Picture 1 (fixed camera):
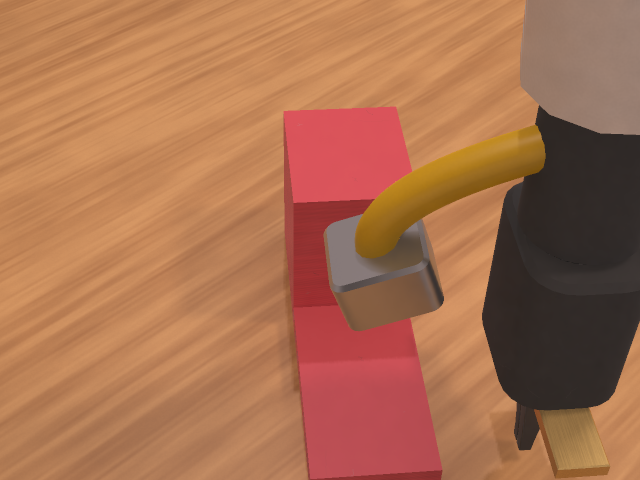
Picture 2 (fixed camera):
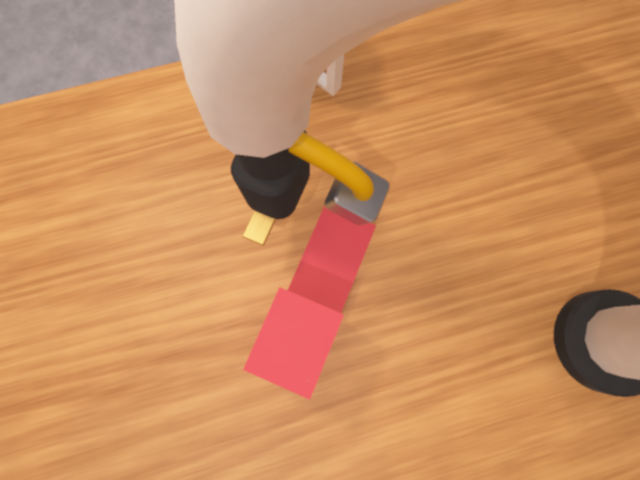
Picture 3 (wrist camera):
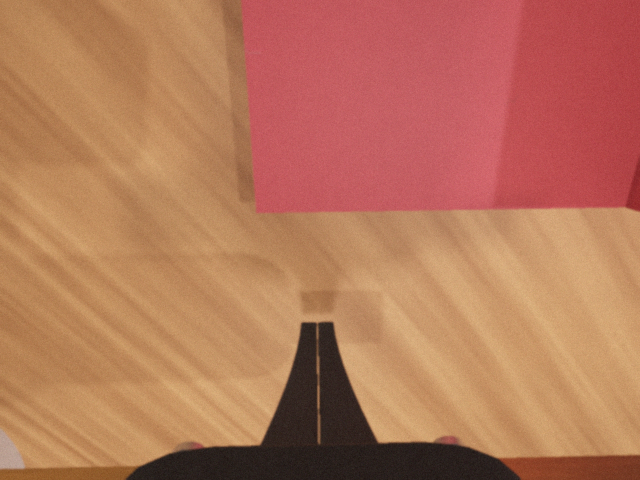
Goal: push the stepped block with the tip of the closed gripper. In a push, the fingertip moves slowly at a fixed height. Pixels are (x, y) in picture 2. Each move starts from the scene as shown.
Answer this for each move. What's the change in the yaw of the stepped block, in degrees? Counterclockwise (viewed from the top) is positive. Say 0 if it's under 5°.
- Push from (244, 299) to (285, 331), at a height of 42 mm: 8
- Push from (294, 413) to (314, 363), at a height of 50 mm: 9
